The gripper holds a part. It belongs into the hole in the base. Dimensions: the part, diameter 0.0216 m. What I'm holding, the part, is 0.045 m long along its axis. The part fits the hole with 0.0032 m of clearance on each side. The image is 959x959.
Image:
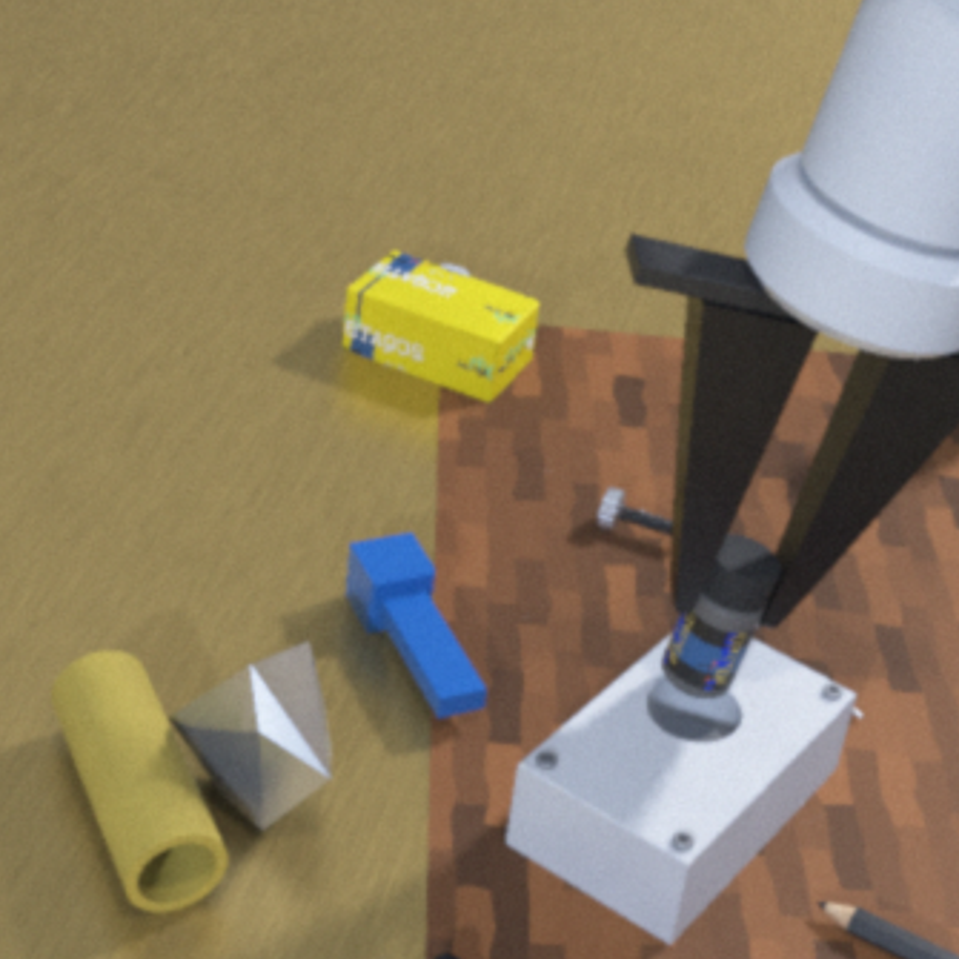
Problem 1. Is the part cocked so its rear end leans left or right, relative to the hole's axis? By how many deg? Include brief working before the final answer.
Leading end at (693, 678)
30 mm back along its center line: (728, 598)
If it were straight, that would be at (710, 597)
The difference has a component of 16.9 px right
At about 3.55 px/mm, that's 16.9 / 3.55 = 4.8 mm
Its rear end leans asin(4.8 / 30) = 9° that way, so its leading end points left
Answer: right, 9 degrees
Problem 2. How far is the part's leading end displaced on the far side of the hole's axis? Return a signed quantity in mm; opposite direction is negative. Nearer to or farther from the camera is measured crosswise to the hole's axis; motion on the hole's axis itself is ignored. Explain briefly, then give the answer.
Leading end at (693, 678), hole at (694, 709)
Gap along the axis ≈ 4.5 mm
Pushed straight in, it lands at (691, 689)
Its miss has a component of 18.4 px away from the camera
Scale that way ≈ 2.26 px/mm
Offset = 18.4 / 2.26 = 8.1 mm
Answer: 8.1
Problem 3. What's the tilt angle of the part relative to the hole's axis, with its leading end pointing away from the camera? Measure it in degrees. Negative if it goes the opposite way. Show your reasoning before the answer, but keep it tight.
If it were straight, the part would be seen about 50° from end-on
It's seen about 54° from end-on
Its rear end leans 54 - 50 = 4° away from the camera, so its leading end points toward the camera
Answer: -4
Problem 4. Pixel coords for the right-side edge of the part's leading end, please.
(722, 688)
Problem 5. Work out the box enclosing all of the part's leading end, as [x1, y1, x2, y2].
[665, 658, 722, 698]
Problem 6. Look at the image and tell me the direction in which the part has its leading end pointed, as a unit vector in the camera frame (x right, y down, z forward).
[-0.32, 0.80, 0.51]
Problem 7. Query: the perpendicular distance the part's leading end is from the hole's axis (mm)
8.4 mm
